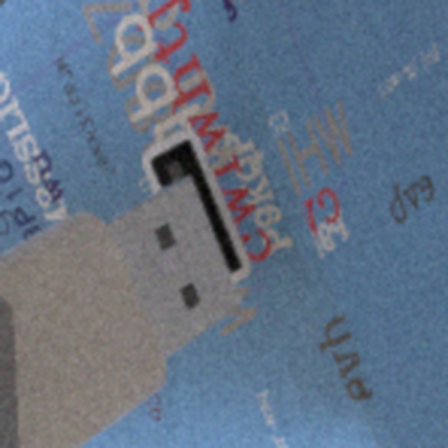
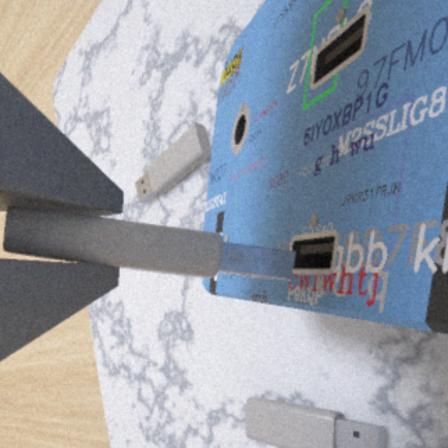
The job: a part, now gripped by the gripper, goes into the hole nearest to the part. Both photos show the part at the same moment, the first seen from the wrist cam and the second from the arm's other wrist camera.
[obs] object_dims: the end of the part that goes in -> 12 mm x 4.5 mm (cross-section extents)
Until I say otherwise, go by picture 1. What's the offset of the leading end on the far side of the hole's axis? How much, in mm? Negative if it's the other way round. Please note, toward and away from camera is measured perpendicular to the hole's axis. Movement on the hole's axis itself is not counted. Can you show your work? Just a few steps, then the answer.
Picture 1: leading end at (199, 248), hole at (196, 213)
Picture 2: leading end at (275, 266), hole at (310, 253)
Let g be the gap along the axis, d the offset away from picture 1's camera, and s the offset downward in picture 1
s ≈ 2.7 mm
In picture 1 it looks 1.2 mm out along the axis: 0.62 g + 0.78 d - 0.02 s = 1.2
In picture 2 it looks 4.8 mm out along the axis: 0.88 g + 0.11 d + 0.46 s = 4.8
Solving: g = 4.3 mm, d = -1.8 mm
Answer: -1.8
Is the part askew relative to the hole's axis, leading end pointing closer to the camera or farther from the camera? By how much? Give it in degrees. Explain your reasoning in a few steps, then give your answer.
Leading end at (199, 248)
20 mm back along its center line: (46, 347)
If it were straight, that would be at (55, 347)
The difference has a component of 7.6 px farther from the camera
At about 8.58 px/mm, that's 7.6 / 8.58 = 0.9 mm
Its back end leans asin(0.9 / 20) = 3° that way, so its leading end points closer to the camera
Answer: closer, 3°
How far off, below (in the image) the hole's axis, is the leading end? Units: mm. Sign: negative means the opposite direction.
+2.7
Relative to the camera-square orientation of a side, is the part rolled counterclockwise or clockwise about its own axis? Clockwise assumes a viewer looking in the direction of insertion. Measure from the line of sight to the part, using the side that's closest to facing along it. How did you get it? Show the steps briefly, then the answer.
Across its leading end, its midline runs from (172, 183) to (224, 310)
Square to the camera, that would run from (164, 187) to (232, 307)
So it's rolled about 9° clockwise
Answer: clockwise
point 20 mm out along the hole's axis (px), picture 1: (58, 305)
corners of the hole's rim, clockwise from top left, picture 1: (148, 159), (189, 137), (244, 268), (201, 284)
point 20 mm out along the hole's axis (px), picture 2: (188, 243)
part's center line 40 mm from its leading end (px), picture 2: (37, 235)
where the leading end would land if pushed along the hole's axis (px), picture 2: (301, 268)
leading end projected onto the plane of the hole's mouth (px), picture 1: (226, 229)
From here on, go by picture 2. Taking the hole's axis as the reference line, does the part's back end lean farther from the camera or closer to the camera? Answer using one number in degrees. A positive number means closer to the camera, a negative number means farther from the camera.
+1
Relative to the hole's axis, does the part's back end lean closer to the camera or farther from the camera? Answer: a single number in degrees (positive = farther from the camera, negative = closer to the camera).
-1
